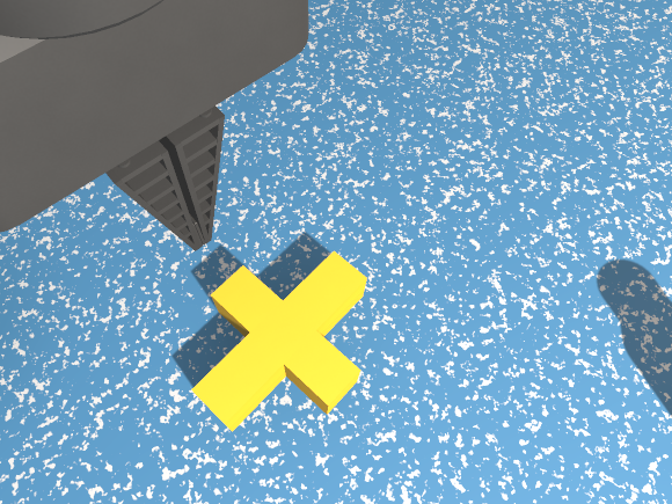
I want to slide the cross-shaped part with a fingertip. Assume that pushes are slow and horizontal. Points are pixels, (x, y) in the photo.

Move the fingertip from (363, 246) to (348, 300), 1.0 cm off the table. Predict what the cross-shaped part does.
It slides, and turns clockwise by about 10° (seen from above).
